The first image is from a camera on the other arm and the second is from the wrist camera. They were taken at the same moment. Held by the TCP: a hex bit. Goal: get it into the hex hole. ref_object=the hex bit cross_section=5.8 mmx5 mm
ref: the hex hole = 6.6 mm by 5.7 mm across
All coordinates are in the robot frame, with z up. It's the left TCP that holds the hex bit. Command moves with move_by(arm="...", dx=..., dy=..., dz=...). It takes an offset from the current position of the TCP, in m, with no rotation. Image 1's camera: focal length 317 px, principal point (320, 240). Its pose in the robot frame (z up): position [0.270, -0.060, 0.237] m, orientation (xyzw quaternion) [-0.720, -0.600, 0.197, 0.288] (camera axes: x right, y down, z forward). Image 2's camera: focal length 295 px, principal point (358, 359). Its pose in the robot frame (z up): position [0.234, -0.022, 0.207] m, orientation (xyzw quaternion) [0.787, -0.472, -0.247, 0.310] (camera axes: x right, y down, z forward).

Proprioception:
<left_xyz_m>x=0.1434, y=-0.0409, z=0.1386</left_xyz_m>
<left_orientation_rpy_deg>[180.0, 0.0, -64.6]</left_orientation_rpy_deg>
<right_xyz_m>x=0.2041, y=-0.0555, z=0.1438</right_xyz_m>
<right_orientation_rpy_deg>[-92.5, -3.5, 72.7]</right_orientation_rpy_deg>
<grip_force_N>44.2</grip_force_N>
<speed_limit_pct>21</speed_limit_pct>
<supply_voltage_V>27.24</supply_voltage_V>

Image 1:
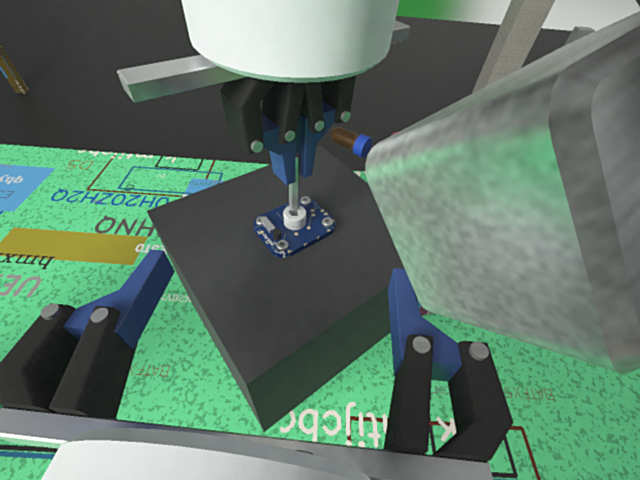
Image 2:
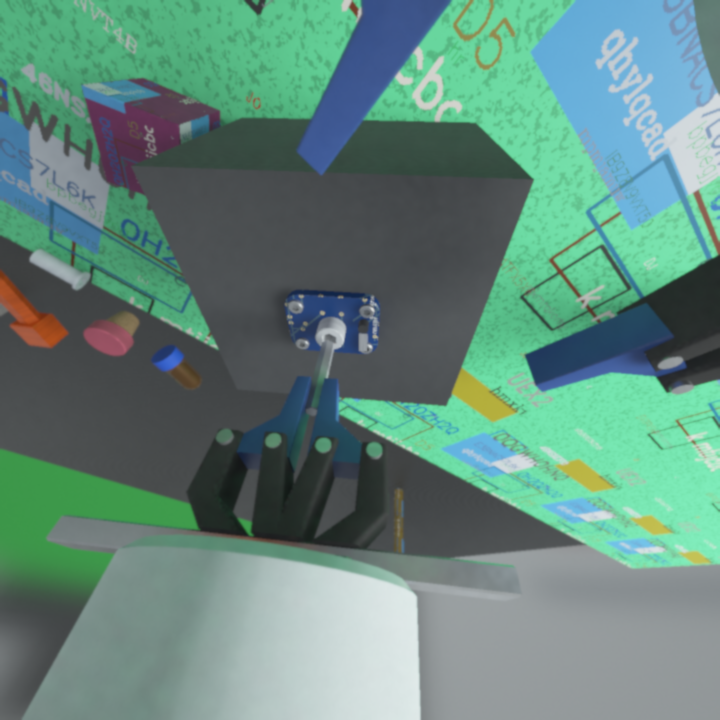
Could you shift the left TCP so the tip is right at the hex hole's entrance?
move_by(arm="left", dx=0.0003, dy=0.0001, dz=-0.0027)

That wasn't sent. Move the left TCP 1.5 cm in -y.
move_by(arm="left", dx=0.0000, dy=-0.0150, dz=0.0000)
